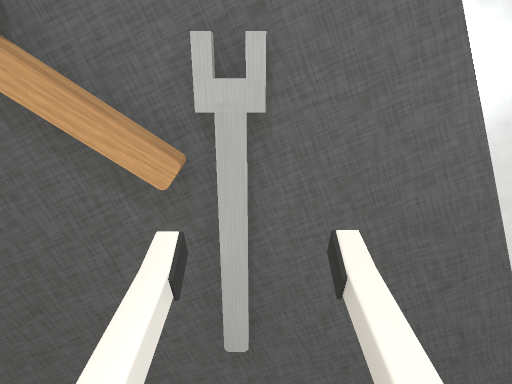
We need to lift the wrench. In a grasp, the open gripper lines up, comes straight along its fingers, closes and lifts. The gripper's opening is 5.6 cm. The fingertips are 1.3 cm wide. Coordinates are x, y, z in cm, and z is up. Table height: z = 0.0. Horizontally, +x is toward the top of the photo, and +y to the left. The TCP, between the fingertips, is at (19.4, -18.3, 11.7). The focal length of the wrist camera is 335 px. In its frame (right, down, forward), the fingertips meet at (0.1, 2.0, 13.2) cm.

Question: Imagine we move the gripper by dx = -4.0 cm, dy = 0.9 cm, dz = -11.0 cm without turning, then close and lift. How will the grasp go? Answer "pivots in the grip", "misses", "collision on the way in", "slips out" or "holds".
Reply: holds

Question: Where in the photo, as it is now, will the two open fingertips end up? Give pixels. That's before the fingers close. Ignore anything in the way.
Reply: (206, 218) and (281, 217)

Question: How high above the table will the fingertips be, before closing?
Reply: 0.7 cm

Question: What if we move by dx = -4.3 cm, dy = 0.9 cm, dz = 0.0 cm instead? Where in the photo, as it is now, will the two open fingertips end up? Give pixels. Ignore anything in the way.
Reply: (171, 330) and (299, 329)

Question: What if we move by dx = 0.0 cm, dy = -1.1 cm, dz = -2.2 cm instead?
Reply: (220, 219) and (344, 218)

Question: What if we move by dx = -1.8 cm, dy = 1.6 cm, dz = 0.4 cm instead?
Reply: (146, 287) and (286, 286)

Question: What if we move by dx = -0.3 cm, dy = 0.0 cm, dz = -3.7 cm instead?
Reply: (201, 211) and (313, 210)
